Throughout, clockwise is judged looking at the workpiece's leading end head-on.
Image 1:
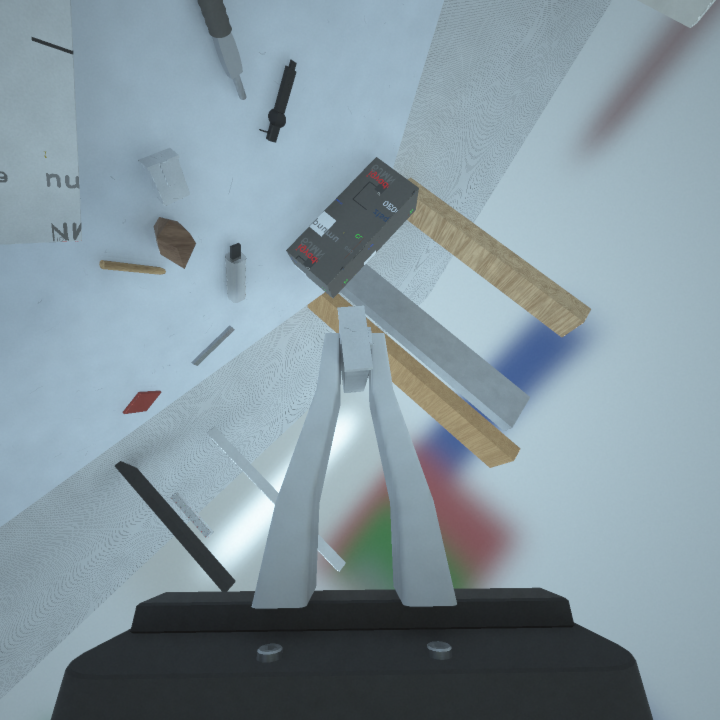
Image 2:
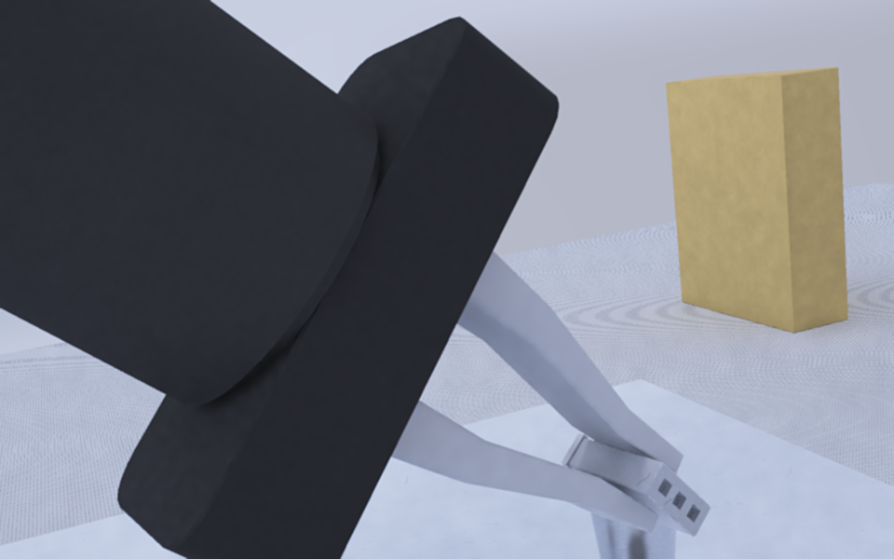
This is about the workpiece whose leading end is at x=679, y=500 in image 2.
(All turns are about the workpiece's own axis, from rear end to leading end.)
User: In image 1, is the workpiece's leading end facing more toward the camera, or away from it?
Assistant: Away
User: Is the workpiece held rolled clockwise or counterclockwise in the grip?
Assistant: Clockwise
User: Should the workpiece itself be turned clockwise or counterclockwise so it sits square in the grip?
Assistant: Counterclockwise
